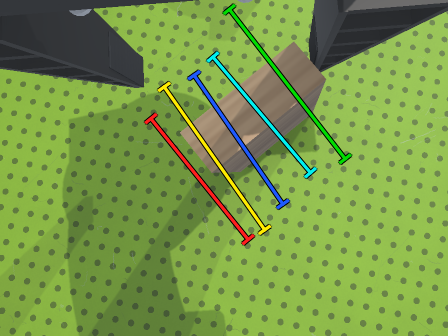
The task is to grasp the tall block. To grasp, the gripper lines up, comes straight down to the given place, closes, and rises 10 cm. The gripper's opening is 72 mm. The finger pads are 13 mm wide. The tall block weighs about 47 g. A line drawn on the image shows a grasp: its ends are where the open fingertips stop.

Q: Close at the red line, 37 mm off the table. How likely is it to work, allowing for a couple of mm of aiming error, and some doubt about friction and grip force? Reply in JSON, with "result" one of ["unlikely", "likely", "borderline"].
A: {"result": "unlikely"}
